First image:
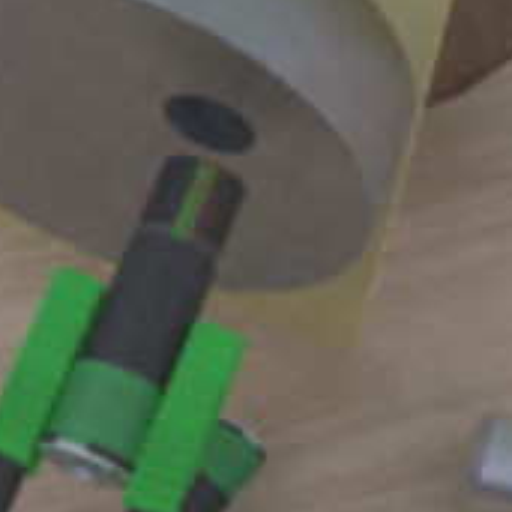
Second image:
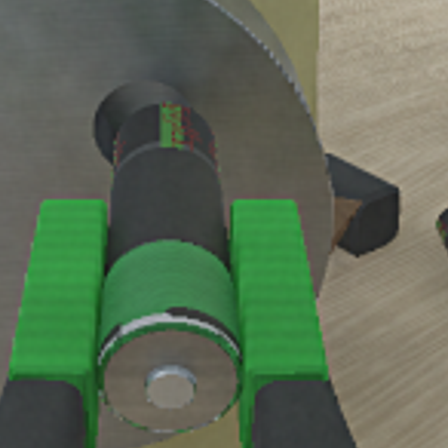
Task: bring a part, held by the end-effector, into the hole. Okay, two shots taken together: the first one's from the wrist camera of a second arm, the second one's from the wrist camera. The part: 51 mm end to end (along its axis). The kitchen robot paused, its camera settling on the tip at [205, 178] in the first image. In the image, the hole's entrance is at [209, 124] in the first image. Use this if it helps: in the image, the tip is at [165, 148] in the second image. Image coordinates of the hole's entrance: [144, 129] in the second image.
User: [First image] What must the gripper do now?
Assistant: Tilt the part's rear end 2 deg nearer to the camera, pivoting on its tip. Move the part 3 mm to the left and 2 mm further from the camera. Then slide it straight in.
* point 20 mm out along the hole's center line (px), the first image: [161, 228]
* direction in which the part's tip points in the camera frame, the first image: [0.35, -0.88, 0.32]
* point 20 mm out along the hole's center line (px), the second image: [140, 187]
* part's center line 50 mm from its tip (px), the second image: [170, 382]
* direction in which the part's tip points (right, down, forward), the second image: [-0.02, -0.54, 0.84]
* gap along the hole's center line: 10 mm
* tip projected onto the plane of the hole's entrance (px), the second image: [165, 121]
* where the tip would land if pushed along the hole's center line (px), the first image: [228, 127]
